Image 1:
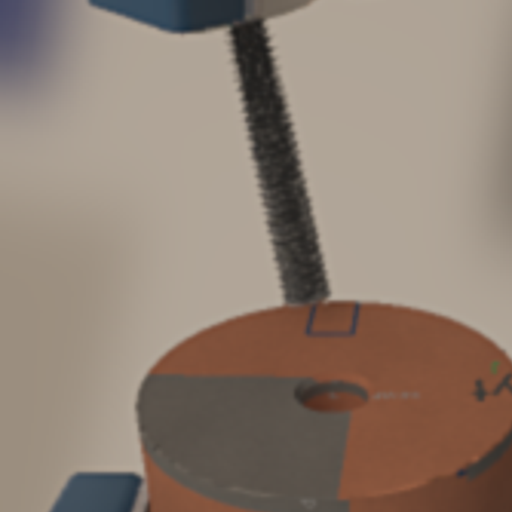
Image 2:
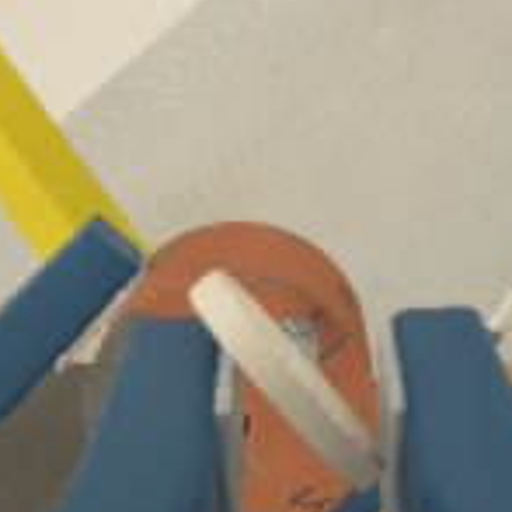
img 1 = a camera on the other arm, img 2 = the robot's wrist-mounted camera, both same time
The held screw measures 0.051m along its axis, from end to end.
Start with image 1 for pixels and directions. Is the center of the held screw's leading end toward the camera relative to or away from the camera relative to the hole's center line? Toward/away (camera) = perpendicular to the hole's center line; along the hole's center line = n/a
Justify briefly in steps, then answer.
Image 1: tip at (308,299), hole at (334,391)
Image 2: tip at (294,336), hole at (225,427)
Let g be the gap along the axis, d the offset away from image 1's camera, and s the offset to the right in image 1
s ≈ -2.4 mm
In image 1 it looks 10.8 mm out along the axis: 0.86 g + 0.5 d + 0.01 s = 10.8
In image 2 it looks -13.3 mm out along the axis: 0.41 g - 0.76 d + 0.5 s = -13.3
Solving: g = 2.5 mm, d = 17.3 mm
Final answer: away

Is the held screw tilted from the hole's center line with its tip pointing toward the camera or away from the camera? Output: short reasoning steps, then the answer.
If it were straight, the held screw would be seen about 65° from end-on
It's seen about 75° from end-on
Its rear end leans 75 - 65 = 10° away from the camera, so its tip points toward the camera
Final answer: toward

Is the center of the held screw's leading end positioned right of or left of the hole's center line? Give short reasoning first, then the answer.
Tip at (308,299), hole at (334,391)
Gap along the axis ≈ 2.5 mm
Pushed straight in, it lands at (309,319)
Its miss has a component of 21.7 px left
Scale that way ≈ 9.05 px/mm
Offset = 21.7 / 9.05 = 2.4 mm
Final answer: left

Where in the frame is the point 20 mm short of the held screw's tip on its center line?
(270,132)

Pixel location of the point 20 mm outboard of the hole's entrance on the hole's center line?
(326,210)

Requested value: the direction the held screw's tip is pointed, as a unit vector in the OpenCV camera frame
[0.22, 0.94, 0.28]

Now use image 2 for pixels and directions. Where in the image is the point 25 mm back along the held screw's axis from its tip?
(293,359)

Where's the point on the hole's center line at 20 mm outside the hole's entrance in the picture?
(216,491)

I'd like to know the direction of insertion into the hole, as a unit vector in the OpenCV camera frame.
[0.04, -0.20, 0.98]

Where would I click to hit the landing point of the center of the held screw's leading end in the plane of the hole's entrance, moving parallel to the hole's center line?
(294,330)

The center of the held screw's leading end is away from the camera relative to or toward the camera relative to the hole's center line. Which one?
toward

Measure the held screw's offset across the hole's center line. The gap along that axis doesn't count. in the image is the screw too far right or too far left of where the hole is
too far right

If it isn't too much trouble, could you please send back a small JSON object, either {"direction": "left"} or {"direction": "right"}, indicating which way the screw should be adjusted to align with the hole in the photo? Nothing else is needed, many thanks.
{"direction": "left"}
